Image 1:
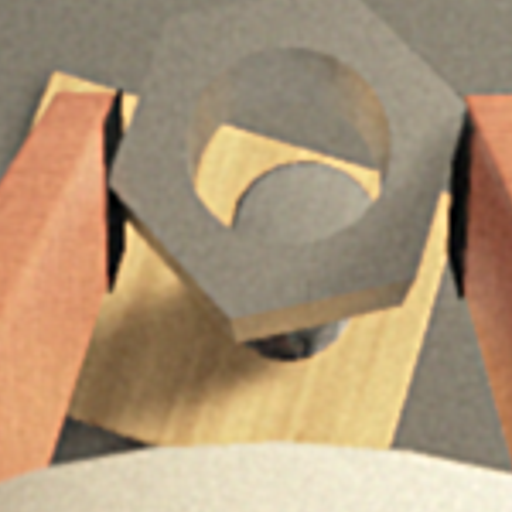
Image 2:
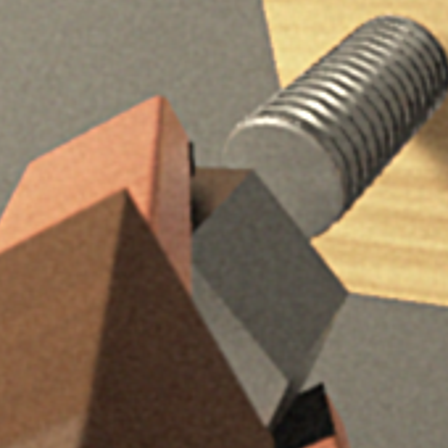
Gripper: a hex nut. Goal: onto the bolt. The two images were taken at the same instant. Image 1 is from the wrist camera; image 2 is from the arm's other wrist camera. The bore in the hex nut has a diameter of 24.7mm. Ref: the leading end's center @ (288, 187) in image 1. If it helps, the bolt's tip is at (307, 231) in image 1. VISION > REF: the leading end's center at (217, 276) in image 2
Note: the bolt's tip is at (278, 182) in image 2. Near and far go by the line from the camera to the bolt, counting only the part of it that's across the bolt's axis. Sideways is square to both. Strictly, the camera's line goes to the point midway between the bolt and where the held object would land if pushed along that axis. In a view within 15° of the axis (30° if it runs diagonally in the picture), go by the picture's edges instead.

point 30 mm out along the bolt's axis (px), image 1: (322, 172)
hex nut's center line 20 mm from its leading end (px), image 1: (288, 144)
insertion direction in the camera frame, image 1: [0.03, 0.40, 0.92]
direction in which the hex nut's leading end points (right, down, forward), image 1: [0.08, 0.37, 0.93]
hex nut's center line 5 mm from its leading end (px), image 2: (200, 295)
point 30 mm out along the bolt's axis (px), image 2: (179, 277)
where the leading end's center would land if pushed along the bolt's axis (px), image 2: (289, 204)
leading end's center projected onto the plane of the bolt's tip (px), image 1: (279, 231)
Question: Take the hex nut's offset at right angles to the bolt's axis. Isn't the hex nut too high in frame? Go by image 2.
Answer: No
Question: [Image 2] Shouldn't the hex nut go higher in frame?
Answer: Yes
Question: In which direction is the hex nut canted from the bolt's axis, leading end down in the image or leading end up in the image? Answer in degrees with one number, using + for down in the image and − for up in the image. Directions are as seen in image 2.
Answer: -3
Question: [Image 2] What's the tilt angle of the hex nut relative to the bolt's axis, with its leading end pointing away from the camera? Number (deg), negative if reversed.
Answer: 1
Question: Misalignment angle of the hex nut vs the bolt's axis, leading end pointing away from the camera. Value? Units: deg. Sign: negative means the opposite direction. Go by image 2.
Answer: 1
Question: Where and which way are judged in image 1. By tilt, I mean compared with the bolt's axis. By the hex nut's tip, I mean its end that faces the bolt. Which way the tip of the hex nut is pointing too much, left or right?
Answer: It points too much to the right.
